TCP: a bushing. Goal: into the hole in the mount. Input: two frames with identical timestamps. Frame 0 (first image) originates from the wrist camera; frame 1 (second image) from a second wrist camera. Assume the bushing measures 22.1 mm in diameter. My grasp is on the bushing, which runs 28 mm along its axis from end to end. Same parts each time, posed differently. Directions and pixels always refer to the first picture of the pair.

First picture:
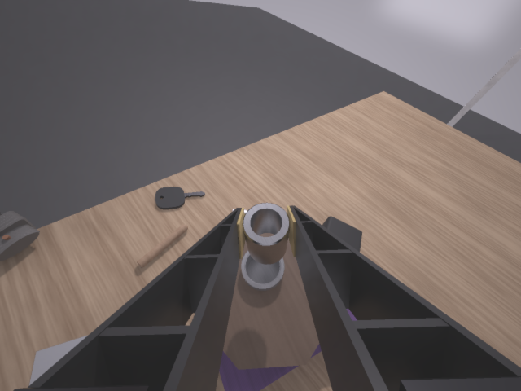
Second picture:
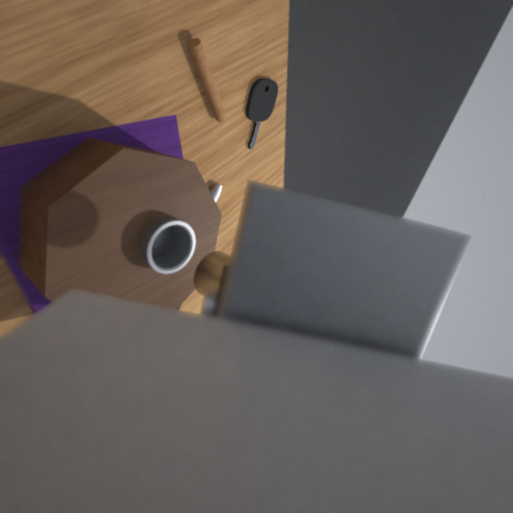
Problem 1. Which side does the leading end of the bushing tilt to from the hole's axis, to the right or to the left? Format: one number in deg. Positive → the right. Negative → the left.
0

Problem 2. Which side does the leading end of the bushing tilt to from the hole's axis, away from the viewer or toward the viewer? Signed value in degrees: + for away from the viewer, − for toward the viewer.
-1

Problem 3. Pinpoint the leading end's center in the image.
(267, 244)

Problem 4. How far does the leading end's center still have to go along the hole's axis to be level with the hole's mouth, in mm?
26.4 mm

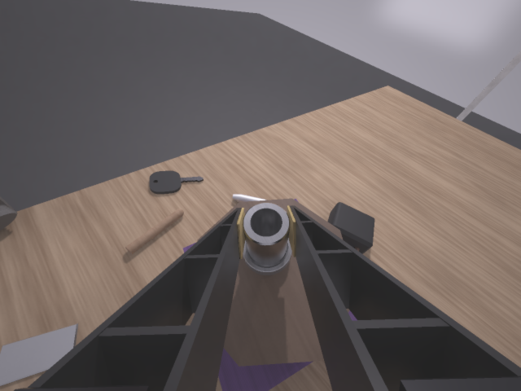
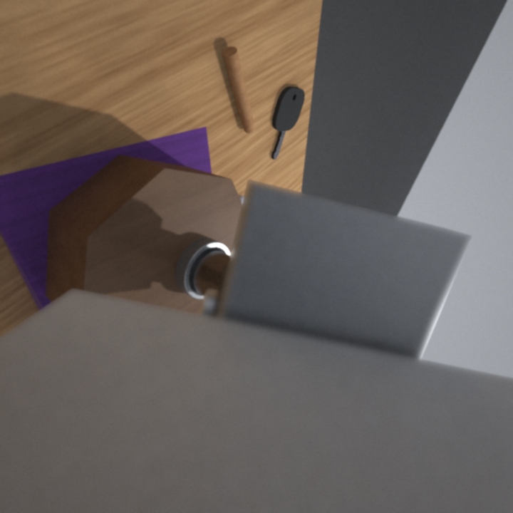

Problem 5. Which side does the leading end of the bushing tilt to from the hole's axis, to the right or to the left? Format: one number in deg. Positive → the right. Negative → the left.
0

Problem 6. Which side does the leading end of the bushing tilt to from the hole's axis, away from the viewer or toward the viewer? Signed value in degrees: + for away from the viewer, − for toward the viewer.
0

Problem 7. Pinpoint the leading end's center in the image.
(267, 245)

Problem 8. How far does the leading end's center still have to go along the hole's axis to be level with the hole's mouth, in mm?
1.7 mm

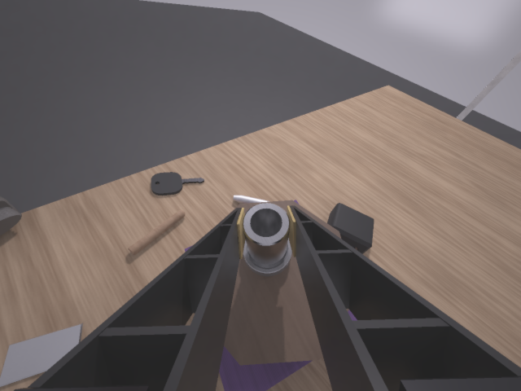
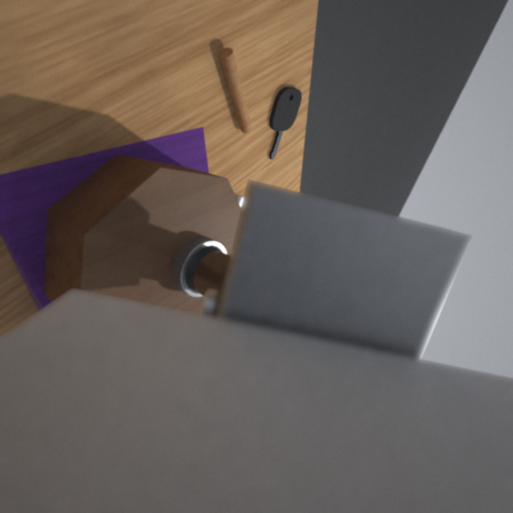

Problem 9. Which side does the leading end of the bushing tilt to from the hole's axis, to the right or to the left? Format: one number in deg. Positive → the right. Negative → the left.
0

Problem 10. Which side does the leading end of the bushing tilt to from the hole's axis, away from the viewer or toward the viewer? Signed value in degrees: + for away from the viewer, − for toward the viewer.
0

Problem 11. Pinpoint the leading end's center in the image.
(267, 244)

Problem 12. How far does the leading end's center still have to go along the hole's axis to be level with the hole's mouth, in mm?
4.3 mm
